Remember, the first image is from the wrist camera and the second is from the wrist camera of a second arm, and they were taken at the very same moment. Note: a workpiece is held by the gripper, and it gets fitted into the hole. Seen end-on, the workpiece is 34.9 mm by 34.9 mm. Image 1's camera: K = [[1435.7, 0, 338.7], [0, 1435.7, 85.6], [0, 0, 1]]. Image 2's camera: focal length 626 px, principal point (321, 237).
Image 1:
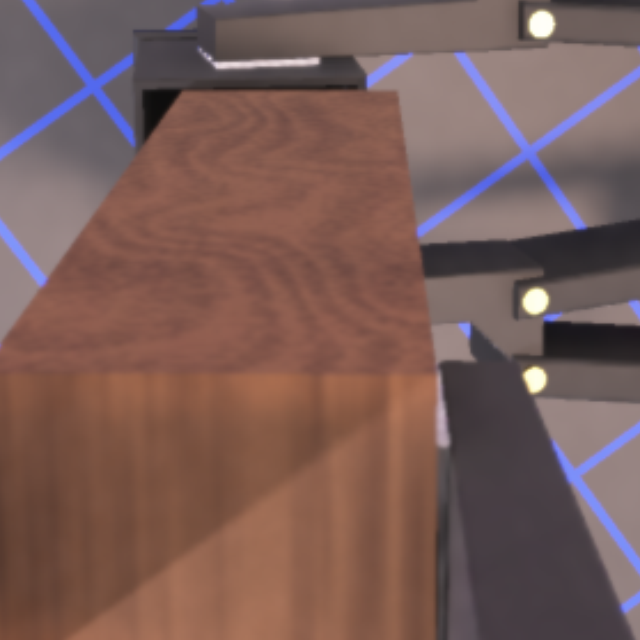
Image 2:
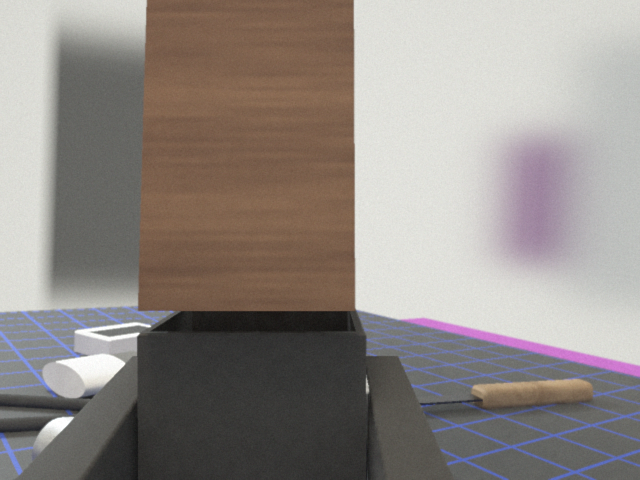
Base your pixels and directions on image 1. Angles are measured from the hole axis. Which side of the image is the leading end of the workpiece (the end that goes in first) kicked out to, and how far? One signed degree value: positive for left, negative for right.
-7°
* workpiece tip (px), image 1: (290, 195)
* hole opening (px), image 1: (252, 191)
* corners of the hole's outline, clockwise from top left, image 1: (142, 89), (357, 84), (357, 290), (147, 297)
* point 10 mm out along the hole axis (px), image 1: (255, 206)
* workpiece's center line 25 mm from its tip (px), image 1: (282, 237)
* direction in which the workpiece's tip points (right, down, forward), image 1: [0.02, -0.17, 0.99]
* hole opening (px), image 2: (262, 315)
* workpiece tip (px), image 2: (257, 308)
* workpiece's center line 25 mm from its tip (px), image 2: (259, 177)
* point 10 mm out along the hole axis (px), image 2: (262, 265)
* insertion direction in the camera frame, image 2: [0.00, 1.00, 0.03]
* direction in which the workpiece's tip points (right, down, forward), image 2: [0.00, 1.00, -0.09]
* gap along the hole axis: 2 mm
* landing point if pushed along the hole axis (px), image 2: (257, 320)
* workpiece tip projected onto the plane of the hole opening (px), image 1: (289, 192)
